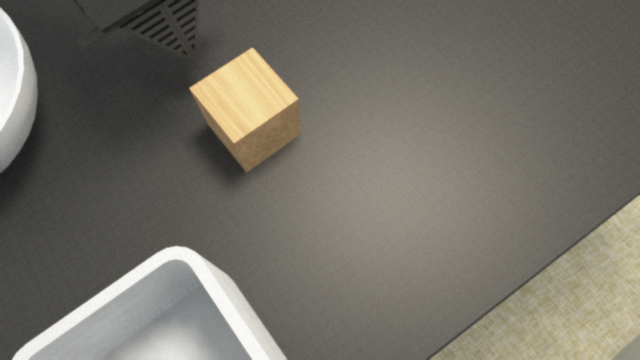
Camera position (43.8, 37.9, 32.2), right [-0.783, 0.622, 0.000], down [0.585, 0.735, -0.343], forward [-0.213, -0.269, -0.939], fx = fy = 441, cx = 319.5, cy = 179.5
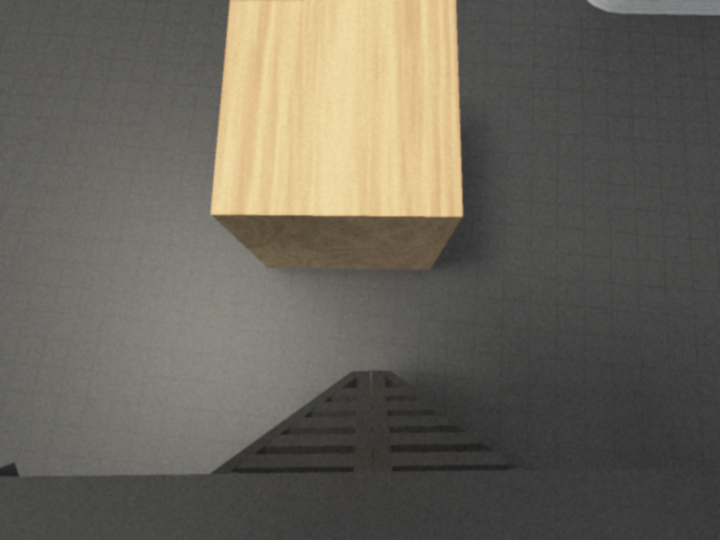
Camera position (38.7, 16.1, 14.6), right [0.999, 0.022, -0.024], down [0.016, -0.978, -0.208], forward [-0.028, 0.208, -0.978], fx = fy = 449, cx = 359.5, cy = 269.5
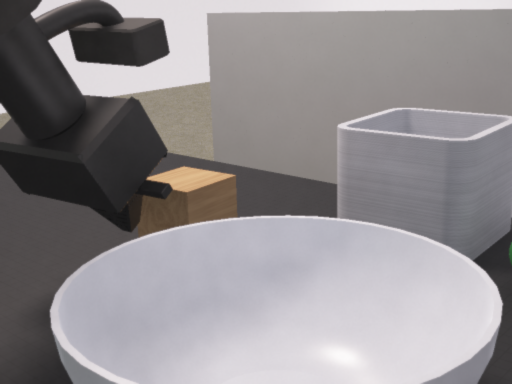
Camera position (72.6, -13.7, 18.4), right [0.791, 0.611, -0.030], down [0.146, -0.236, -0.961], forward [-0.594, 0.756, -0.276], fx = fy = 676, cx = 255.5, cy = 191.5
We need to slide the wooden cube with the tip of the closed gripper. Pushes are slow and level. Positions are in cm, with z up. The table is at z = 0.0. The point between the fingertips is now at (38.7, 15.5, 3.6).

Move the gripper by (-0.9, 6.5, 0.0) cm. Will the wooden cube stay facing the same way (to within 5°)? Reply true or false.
true
